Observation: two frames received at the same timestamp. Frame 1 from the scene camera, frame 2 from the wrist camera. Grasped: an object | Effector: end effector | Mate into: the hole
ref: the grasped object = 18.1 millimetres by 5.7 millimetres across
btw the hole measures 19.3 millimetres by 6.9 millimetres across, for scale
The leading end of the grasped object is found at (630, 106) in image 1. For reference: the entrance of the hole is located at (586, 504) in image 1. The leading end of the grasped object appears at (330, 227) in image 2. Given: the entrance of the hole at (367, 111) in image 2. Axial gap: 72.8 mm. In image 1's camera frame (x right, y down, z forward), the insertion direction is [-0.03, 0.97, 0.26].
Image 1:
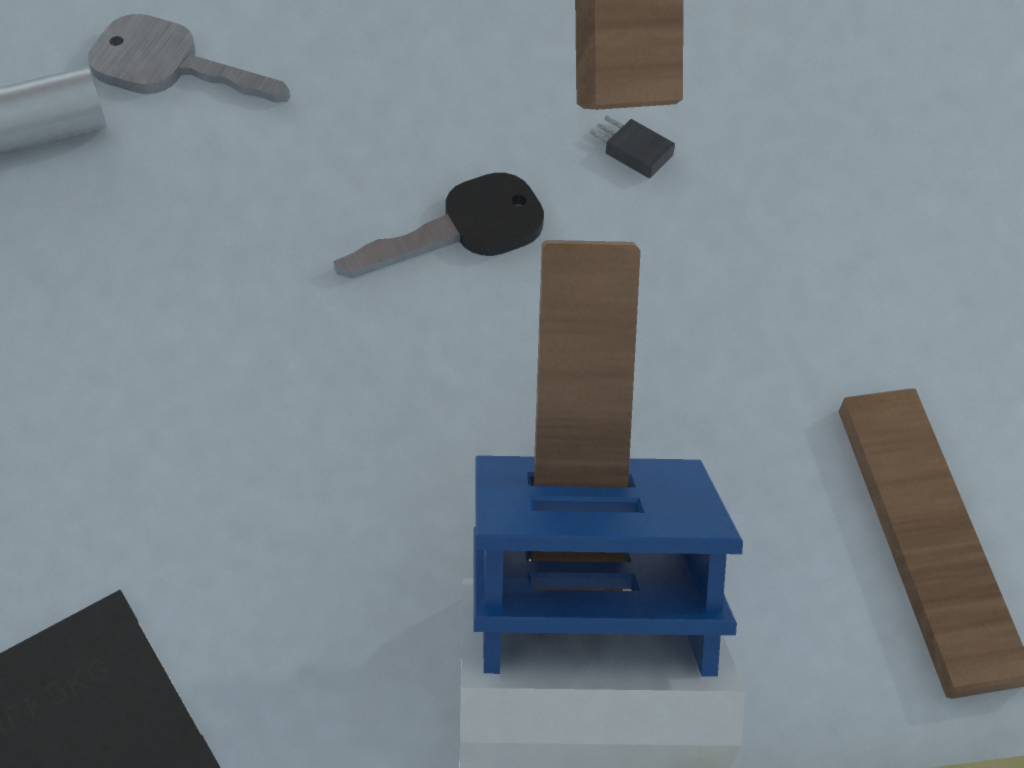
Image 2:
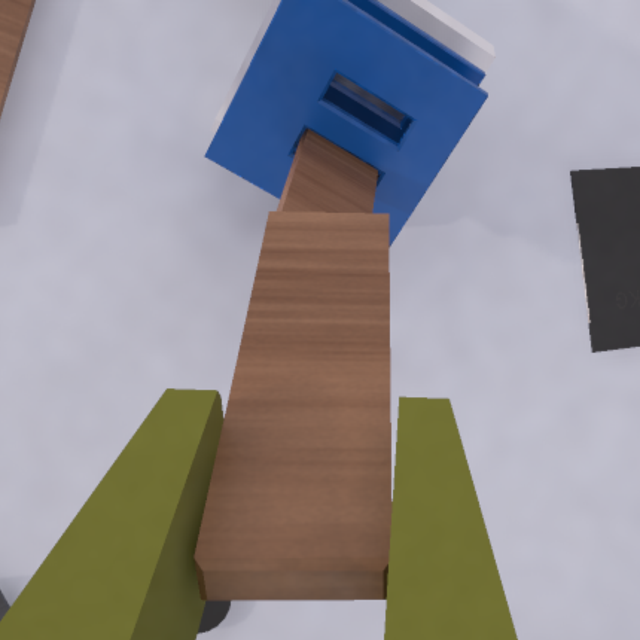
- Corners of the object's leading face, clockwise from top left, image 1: (583, 108), (661, 103), (675, 104), (597, 109)
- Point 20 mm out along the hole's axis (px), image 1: (590, 400)
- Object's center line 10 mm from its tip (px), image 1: (630, 45)
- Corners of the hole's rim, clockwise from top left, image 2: (336, 73), (413, 121), (397, 147), (321, 101)
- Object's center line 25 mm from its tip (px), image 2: (321, 310)
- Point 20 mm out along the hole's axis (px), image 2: (361, 143)
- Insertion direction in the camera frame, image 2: [0.01, -0.60, 0.80]
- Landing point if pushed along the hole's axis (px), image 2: (361, 84)
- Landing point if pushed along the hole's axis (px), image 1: (610, 512)

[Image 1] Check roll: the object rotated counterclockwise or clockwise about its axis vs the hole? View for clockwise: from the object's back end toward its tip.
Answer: Counterclockwise

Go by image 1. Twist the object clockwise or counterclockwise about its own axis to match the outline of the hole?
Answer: Clockwise

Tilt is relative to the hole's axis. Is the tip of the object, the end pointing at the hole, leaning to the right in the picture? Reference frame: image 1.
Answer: Yes

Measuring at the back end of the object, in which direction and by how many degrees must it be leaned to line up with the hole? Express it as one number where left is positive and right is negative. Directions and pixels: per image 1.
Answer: -3°

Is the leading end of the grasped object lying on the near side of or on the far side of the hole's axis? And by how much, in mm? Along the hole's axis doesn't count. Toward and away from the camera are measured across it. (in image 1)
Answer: 4 mm to the near side

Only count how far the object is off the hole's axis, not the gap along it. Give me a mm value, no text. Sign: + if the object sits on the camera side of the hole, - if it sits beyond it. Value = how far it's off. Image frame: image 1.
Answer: 4

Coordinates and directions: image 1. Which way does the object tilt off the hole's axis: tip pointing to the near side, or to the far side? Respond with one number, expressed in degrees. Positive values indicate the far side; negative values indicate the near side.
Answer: 0

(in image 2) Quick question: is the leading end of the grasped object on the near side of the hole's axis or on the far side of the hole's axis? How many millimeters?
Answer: 5 mm to the near side

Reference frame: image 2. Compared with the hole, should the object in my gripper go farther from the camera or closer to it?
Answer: It should go farther from the camera.

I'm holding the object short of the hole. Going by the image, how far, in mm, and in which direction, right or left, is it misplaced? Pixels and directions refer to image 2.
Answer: 3 mm, left

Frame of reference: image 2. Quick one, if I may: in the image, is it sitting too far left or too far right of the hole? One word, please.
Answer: left
